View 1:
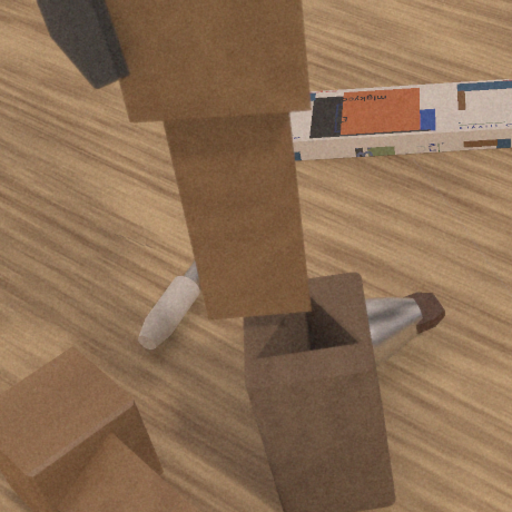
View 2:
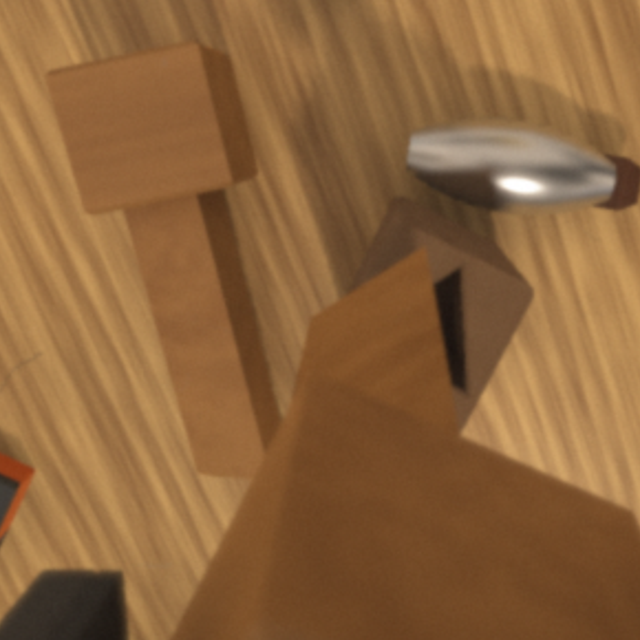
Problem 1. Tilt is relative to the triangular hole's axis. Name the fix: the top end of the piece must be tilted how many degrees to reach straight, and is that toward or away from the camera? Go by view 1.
7 degrees away from the camera

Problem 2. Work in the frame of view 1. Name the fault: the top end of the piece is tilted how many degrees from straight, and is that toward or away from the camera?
7 degrees toward the camera

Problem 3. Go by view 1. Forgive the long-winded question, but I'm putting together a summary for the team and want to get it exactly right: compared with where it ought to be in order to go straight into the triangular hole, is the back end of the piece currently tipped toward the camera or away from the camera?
Toward

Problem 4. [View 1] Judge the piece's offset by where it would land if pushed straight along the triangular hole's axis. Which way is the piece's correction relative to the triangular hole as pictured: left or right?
Right

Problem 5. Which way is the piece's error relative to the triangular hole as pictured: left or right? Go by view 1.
Left

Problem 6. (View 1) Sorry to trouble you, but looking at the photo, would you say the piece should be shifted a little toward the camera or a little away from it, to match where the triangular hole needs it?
toward

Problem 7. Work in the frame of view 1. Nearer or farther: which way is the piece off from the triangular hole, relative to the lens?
Farther

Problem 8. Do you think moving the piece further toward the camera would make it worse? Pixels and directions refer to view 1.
No

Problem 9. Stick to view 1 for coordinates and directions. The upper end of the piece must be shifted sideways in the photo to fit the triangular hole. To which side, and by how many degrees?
Left, 3°

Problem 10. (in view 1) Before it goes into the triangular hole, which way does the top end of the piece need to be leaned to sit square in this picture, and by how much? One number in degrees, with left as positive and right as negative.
3°

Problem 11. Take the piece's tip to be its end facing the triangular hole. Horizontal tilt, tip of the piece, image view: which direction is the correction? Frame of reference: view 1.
Right
